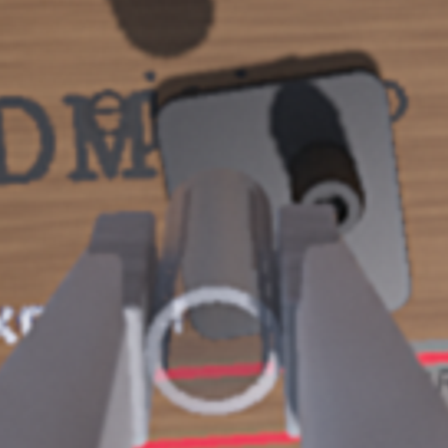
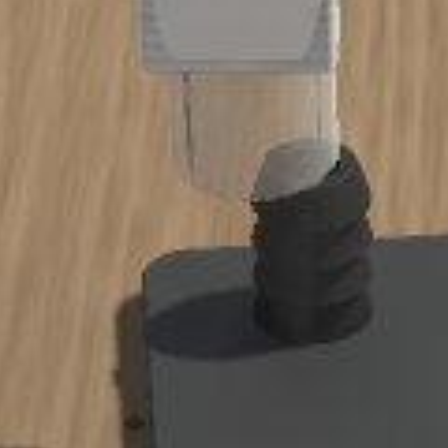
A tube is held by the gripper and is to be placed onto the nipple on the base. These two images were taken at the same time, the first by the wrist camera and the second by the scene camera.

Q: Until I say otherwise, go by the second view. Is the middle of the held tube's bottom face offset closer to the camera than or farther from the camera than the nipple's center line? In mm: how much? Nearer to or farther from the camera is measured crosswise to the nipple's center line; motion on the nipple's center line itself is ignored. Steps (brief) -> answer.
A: The second view: leading end at [255, 158], nipple at [310, 163]
The first view: leading end at [219, 217], nipple at [330, 211]
Let g be the gap along the axis, d the offset away from the second view's camera, and s the offset to the right in the second view
s ≈ -5.7 mm
In the second view it looks 0.7 mm out along the axis: 0.85 g + 0.52 d = 0.7
In the first view it looks -17.3 mm across the axis (right is positive): 0.99 d - 0.11 s = -17.3
Solving: g = 11.9 mm, d = -18.1 mm
So: 18.1 mm closer

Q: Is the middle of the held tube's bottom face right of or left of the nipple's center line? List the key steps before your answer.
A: Leading end at [255, 158], nipple at [310, 163]
Gap along the axis ≈ 12.0 mm
Pushed straight on, it lands at [257, 258]
Its miss has a component of 54.7 px left
Scale that way ≈ 9.6 px/mm
Offset = 54.7 / 9.6 = 5.7 mm
So: Left
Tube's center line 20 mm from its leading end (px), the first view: [217, 268]
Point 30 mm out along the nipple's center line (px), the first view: [346, 288]
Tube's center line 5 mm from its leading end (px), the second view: [253, 115]
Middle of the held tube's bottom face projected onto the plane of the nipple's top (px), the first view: [220, 190]

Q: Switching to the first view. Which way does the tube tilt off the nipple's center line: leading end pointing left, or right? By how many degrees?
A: 0°
